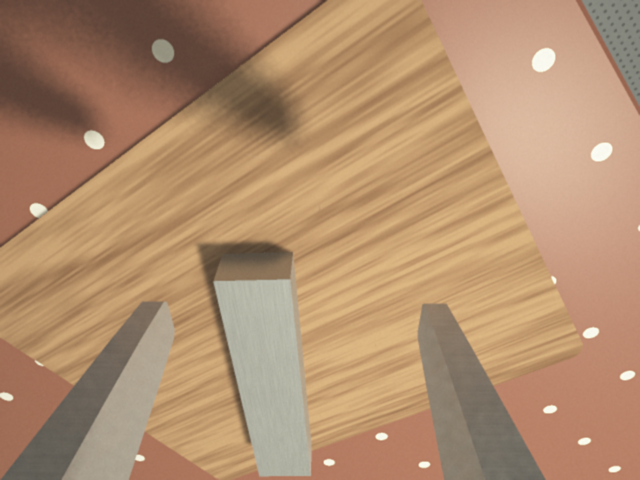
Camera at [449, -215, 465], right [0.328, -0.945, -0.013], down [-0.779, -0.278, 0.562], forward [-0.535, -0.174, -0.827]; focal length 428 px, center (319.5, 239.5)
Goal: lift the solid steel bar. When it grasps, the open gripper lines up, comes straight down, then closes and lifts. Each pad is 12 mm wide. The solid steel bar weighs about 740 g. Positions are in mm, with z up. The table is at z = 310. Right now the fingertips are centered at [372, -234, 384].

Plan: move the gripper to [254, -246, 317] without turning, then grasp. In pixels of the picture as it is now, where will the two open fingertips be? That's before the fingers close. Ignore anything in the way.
[200, 382] and [320, 383]

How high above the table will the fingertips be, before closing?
7 mm

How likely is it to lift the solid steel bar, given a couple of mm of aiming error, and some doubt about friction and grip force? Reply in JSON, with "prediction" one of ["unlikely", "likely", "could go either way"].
{"prediction": "likely"}

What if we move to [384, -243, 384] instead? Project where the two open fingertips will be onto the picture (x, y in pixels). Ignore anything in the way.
[214, 293] and [475, 295]

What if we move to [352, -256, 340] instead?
[258, 283] and [429, 284]

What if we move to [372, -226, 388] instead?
[135, 320] and [395, 322]

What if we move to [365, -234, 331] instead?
[211, 228] and [385, 229]
